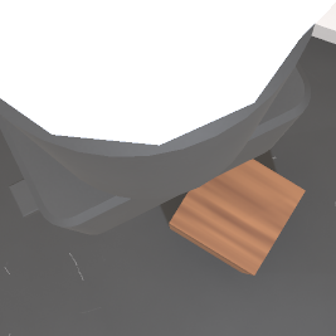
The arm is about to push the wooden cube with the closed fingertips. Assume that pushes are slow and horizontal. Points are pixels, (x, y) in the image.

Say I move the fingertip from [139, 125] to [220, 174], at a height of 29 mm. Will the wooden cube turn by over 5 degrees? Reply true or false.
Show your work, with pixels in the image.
In the image, it goes mostly right.
The center of mass is at [231, 211].
The push's line passes above the center of mass.
Pushing right, above the center of mass, turns it clockwise.
Answer: true
